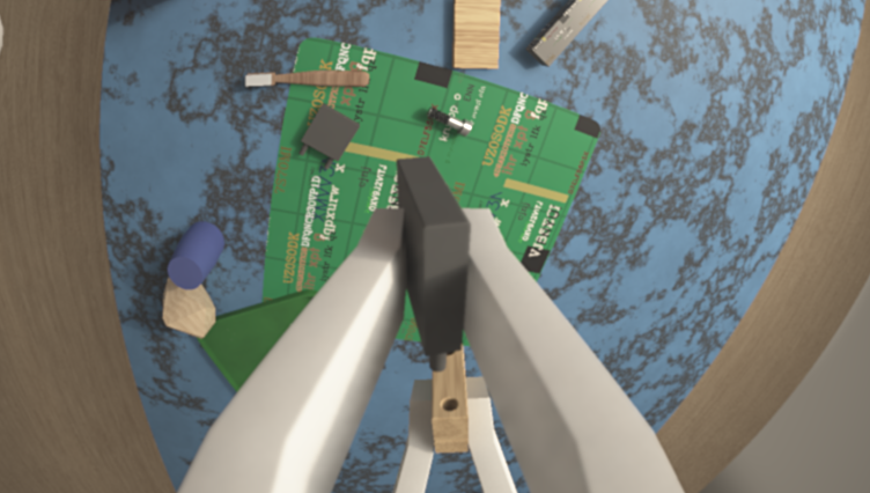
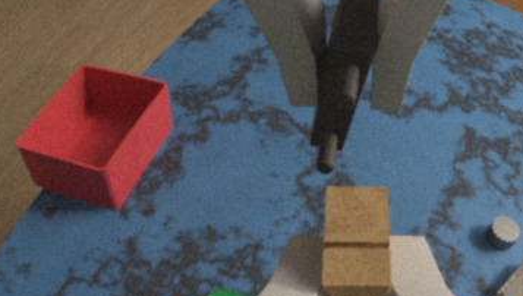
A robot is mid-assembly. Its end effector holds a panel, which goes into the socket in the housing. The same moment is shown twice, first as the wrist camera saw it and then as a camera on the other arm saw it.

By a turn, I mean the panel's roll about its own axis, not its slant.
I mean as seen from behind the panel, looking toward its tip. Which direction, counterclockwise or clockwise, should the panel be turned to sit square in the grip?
Clockwise
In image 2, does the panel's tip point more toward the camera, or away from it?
Toward
